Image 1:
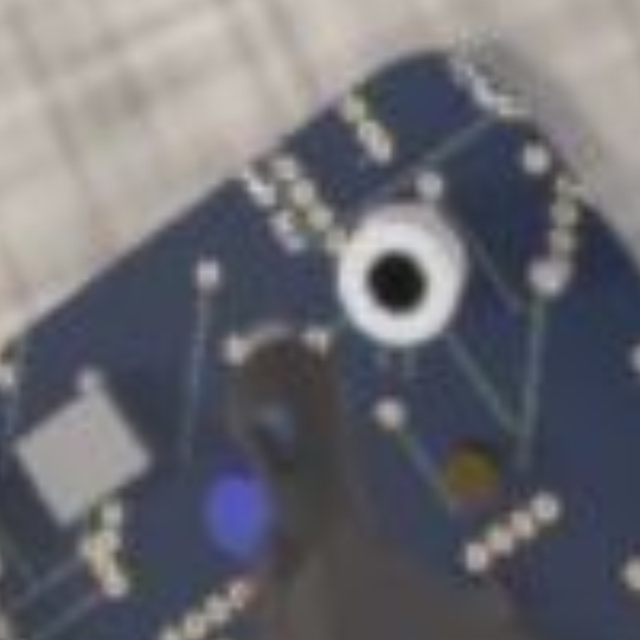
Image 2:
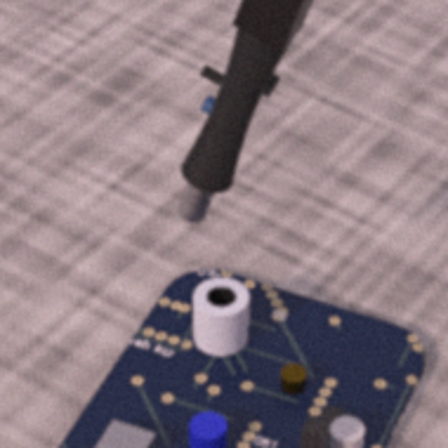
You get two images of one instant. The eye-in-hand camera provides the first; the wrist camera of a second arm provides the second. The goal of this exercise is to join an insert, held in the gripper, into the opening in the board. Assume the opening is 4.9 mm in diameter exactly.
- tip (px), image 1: (275, 351)
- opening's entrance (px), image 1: (396, 282)
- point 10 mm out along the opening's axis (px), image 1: (381, 308)
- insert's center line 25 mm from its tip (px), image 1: (317, 516)
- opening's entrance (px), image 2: (221, 296)
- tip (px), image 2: (191, 213)
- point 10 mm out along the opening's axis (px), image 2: (222, 250)
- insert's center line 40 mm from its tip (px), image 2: (275, 5)
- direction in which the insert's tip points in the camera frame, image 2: [-0.38, 0.69, 0.62]
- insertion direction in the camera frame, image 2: [-0.11, 0.73, 0.68]
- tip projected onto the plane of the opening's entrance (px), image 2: (191, 313)
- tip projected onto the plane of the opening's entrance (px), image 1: (317, 291)

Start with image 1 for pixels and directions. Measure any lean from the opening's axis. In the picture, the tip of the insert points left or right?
left

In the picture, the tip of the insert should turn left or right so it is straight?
right

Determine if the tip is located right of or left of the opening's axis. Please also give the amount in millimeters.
left, 6.0 mm

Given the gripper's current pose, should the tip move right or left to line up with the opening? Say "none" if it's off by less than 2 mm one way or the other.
right

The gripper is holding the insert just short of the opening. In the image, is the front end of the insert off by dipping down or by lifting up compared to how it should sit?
up

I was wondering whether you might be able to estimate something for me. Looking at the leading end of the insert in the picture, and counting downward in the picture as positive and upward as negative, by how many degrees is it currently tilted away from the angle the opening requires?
-8.6°

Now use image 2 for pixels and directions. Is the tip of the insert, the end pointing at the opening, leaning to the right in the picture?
No

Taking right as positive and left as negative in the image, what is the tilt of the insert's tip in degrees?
-16.5°
